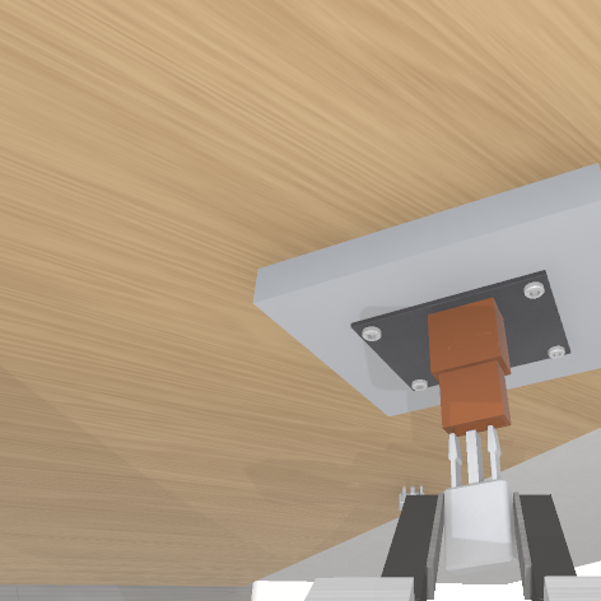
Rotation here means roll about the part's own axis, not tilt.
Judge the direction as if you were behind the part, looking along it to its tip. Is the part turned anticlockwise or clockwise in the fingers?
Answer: Anticlockwise
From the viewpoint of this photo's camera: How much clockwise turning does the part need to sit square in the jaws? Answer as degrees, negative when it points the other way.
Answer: 18
